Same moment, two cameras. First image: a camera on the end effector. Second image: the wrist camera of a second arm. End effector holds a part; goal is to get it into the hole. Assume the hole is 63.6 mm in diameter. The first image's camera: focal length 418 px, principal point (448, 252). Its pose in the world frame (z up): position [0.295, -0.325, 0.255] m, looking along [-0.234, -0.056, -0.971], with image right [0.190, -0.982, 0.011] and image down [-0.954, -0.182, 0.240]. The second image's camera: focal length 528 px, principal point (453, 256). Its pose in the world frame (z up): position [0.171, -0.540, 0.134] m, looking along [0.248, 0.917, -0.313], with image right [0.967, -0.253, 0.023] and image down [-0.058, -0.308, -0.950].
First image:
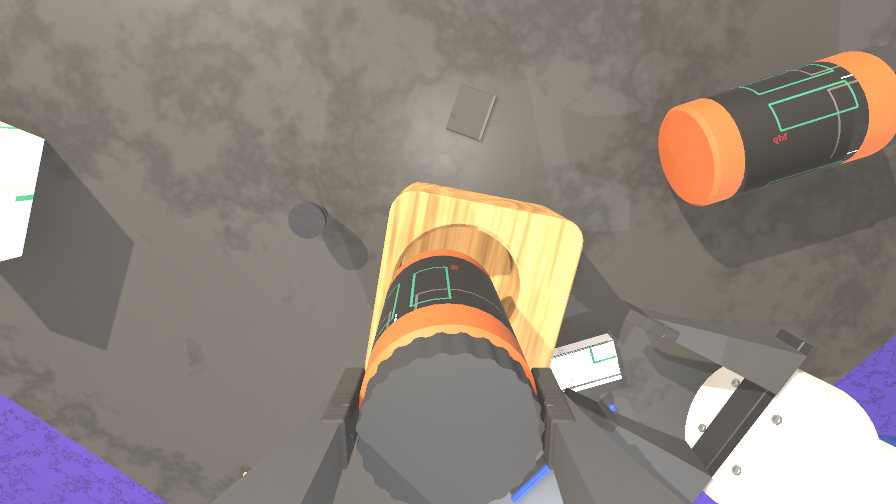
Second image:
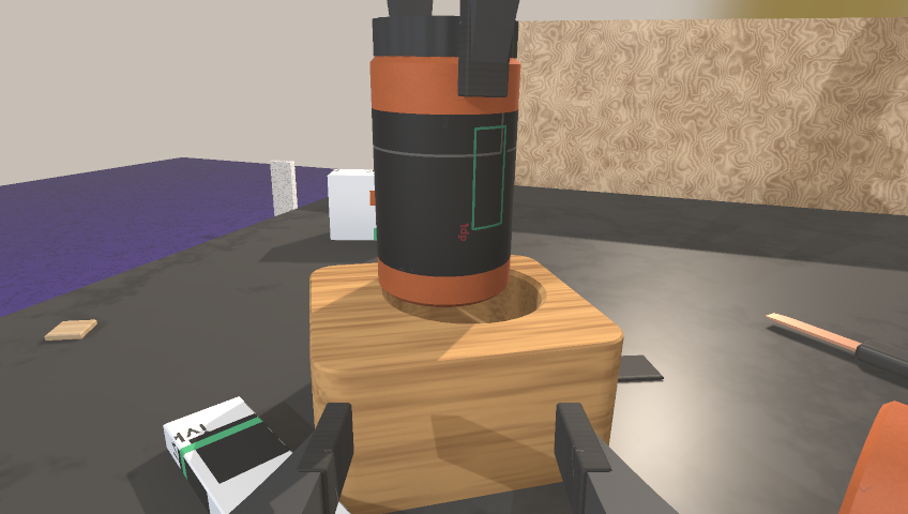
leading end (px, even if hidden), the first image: (441, 300)
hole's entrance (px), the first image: (458, 289)
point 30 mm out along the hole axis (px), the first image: (460, 312)
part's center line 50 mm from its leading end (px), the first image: (444, 348)
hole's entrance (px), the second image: (464, 288)
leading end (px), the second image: (443, 280)
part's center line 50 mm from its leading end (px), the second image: (444, 162)
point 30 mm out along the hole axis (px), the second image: (466, 218)
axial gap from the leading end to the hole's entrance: 1 mm
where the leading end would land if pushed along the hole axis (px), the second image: (443, 283)
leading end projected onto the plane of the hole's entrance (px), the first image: (441, 299)
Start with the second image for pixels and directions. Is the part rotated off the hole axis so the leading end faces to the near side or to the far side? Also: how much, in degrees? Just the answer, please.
far side, 2 degrees
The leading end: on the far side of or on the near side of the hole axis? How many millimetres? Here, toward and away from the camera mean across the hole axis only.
far side, 5 mm
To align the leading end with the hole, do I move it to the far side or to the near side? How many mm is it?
near side, 5 mm
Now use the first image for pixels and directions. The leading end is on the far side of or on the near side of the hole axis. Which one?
far side
